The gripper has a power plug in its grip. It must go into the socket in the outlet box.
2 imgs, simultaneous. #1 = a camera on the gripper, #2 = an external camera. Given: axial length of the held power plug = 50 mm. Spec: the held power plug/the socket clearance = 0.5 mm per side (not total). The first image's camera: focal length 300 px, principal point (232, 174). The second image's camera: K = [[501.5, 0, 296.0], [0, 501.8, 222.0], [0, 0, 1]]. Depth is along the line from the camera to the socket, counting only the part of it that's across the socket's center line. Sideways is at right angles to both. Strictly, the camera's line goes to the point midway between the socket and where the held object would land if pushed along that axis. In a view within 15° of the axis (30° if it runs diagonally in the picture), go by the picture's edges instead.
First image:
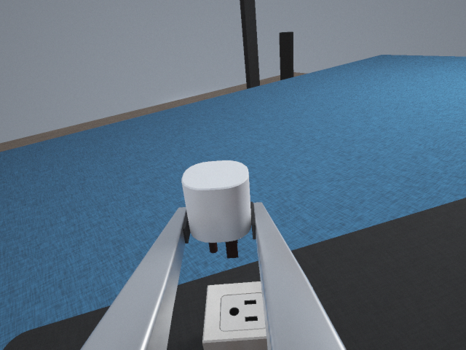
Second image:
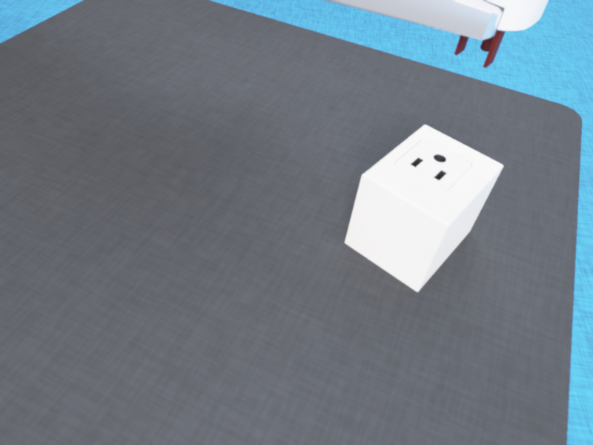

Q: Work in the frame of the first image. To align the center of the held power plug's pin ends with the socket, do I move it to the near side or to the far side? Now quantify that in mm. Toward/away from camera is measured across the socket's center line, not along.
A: Far side, 0.1 mm
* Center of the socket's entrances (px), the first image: (242, 310)
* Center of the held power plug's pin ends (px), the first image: (223, 250)
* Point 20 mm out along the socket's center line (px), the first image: (240, 289)
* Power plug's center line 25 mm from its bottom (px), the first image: (219, 214)
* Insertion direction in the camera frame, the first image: [0.10, 0.88, 0.46]
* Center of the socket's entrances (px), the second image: (433, 163)
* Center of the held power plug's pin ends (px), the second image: (478, 54)
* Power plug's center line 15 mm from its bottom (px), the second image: (492, 18)
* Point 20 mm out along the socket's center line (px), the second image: (447, 129)
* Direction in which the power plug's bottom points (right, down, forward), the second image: [-0.07, 0.67, 0.74]
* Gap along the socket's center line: 53.3 mm
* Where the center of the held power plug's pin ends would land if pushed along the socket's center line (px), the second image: (439, 157)
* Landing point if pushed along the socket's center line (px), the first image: (233, 312)
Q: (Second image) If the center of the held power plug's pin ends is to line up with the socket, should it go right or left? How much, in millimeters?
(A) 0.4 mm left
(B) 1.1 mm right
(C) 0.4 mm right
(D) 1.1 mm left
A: D
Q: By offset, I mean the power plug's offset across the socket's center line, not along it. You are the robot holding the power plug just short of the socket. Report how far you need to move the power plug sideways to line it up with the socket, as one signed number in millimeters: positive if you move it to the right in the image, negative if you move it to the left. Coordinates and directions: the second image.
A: -1.1 mm
